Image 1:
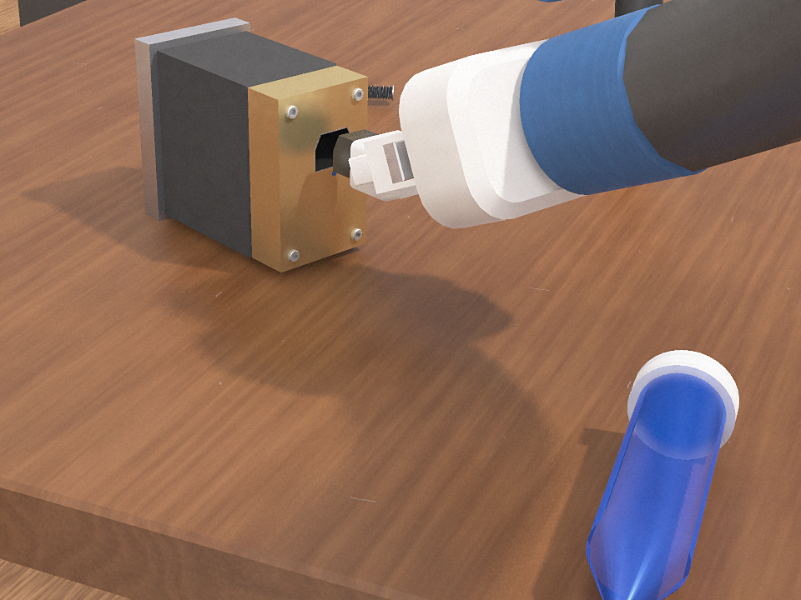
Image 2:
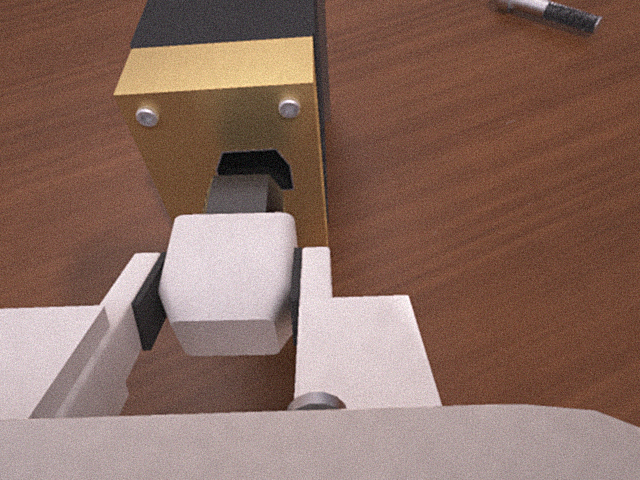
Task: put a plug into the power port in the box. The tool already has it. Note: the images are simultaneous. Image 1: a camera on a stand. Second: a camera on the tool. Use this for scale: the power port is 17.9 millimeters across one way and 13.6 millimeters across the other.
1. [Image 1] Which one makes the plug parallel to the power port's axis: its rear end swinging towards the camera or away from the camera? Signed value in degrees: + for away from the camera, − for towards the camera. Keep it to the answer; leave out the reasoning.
1
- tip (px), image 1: x=351, y=149
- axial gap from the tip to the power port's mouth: 11 mm
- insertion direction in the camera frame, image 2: [-0.02, -0.79, 0.61]
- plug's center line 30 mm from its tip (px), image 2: x=231, y=308
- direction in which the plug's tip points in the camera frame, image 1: [-0.67, -0.32, 0.67]
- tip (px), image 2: x=245, y=195
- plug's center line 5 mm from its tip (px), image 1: x=360, y=152
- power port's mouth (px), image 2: x=254, y=171
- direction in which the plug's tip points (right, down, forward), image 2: [-0.01, -0.78, 0.63]
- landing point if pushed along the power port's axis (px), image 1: x=332, y=141
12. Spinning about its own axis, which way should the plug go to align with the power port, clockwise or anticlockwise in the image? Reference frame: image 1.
It should go anticlockwise.
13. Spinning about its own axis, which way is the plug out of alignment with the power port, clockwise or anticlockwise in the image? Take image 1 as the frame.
It's out clockwise.
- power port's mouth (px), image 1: x=333, y=148
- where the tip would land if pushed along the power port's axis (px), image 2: x=248, y=163
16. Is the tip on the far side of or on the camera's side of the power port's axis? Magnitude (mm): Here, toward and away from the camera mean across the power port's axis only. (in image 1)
camera's side, 2 mm
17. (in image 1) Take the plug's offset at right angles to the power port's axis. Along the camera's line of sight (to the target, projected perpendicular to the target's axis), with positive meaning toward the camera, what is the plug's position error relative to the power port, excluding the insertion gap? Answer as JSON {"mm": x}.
{"mm": 2}
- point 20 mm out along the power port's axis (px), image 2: x=248, y=235
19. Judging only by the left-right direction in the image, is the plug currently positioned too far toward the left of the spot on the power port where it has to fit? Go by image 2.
Yes
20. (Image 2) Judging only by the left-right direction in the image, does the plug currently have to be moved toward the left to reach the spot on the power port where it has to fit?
No
